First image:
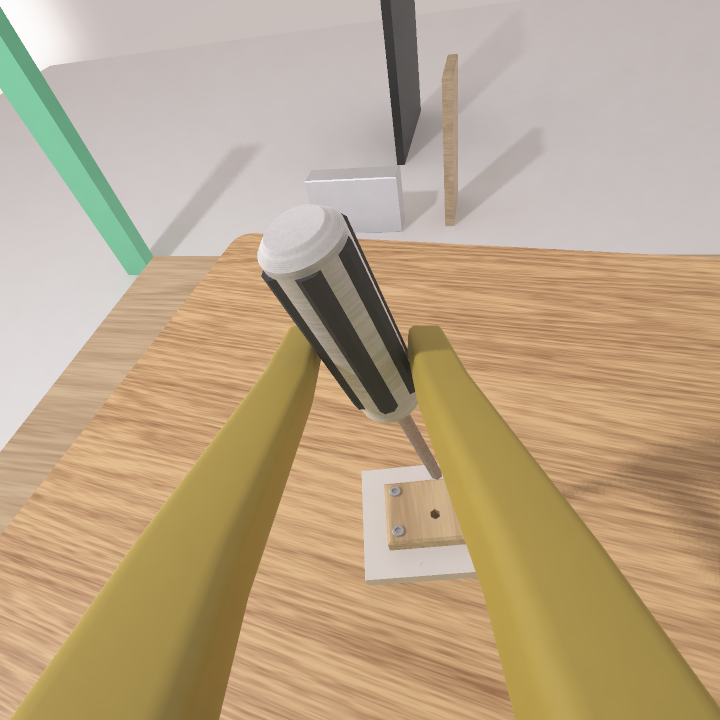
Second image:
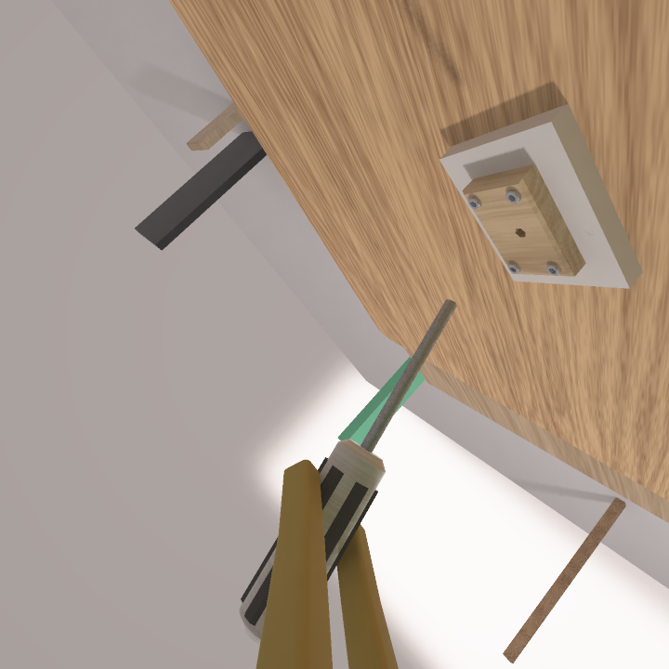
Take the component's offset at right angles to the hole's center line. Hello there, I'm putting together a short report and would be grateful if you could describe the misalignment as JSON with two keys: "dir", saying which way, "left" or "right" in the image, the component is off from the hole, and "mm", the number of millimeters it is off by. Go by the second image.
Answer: {"dir": "left", "mm": 1.8}

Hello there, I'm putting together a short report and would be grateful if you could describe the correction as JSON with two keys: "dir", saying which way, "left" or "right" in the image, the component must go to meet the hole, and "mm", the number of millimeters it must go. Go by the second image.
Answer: {"dir": "right", "mm": 1.8}

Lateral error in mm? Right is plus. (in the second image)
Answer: -1.8 mm

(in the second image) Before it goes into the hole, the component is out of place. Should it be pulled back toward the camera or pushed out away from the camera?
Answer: Pushed out

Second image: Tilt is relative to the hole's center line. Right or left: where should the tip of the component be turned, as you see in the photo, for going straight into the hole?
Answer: right

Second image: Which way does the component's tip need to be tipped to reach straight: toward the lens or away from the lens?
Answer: Away from the lens, by 3°.
